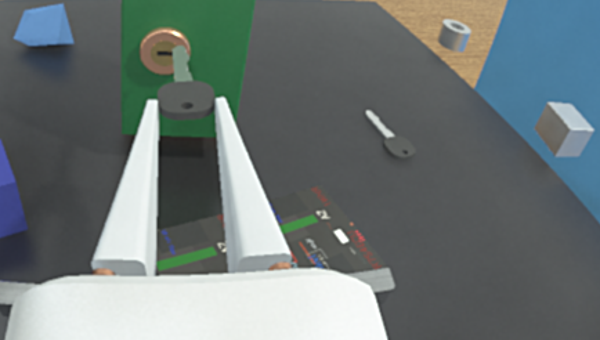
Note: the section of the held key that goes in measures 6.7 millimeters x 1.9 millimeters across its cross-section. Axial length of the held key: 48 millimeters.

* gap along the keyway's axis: 7.3 mm
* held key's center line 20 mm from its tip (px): [183, 71]
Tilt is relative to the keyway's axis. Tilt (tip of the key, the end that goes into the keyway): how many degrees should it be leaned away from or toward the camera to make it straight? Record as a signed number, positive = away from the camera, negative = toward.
-2°
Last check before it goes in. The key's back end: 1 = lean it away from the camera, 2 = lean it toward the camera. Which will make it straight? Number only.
1
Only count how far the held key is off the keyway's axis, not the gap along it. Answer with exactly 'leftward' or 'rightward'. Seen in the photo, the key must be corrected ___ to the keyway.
leftward
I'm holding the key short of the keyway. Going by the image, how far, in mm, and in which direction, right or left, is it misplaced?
6.5 mm, right
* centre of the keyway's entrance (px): [164, 53]
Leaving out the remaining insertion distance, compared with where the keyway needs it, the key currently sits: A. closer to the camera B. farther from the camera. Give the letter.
A
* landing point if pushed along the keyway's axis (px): [179, 39]
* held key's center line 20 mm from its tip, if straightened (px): [181, 73]
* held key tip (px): [180, 47]
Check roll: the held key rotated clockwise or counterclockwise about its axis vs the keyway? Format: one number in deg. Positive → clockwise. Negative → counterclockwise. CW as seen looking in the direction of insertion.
-6
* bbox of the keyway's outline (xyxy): [156, 50, 173, 56]
